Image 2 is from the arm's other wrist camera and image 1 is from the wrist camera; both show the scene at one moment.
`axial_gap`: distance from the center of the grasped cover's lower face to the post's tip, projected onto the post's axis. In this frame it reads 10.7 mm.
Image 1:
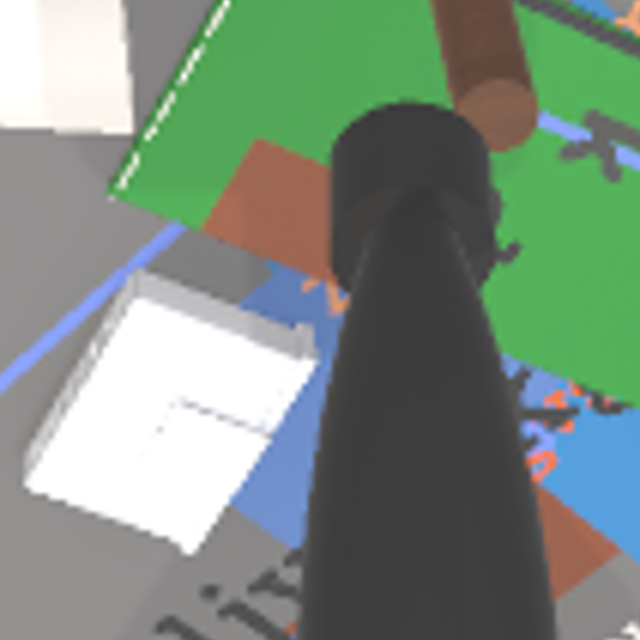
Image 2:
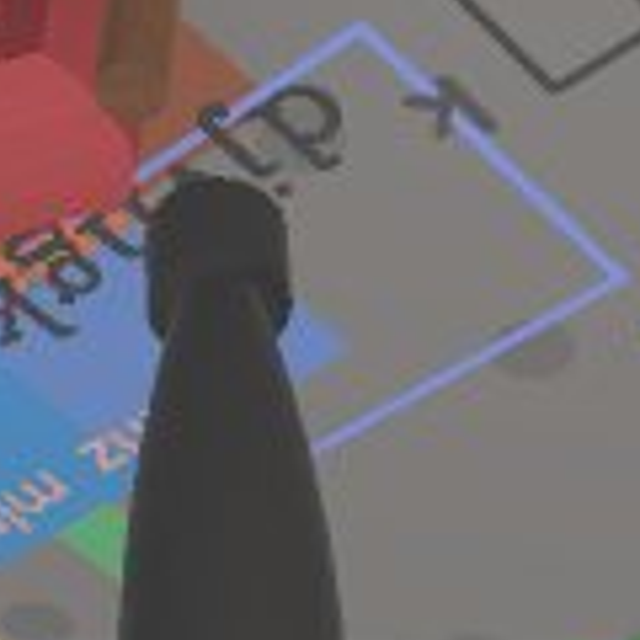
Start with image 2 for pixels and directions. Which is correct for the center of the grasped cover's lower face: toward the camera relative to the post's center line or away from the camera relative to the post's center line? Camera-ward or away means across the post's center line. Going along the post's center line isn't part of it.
away
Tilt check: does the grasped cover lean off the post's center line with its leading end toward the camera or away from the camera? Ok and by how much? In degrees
4.5 degrees away
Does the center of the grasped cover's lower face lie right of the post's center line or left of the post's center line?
right
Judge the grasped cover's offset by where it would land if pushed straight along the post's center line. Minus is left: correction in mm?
-7.4 mm
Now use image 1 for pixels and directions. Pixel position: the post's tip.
(497, 116)
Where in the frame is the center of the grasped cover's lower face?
(409, 165)
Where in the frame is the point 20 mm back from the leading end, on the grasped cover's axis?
(417, 378)
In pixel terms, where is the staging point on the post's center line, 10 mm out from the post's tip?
(517, 201)
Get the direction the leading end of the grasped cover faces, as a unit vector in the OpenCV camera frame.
[-0.02, -0.72, 0.70]
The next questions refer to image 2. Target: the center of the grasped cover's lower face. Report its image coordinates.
(216, 231)
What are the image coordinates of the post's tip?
(130, 92)
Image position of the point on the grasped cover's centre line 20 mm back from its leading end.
(222, 416)
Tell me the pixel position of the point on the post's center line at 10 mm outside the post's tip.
(119, 181)
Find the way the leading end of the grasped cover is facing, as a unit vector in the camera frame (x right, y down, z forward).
[-0.01, -0.71, 0.70]
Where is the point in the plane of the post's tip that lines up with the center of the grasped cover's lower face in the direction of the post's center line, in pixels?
(224, 135)
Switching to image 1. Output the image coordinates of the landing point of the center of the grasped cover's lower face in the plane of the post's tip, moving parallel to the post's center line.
(392, 74)
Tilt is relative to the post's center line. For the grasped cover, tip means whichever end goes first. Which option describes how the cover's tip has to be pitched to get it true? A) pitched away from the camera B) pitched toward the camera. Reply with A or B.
A
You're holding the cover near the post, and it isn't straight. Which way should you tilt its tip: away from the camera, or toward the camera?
away
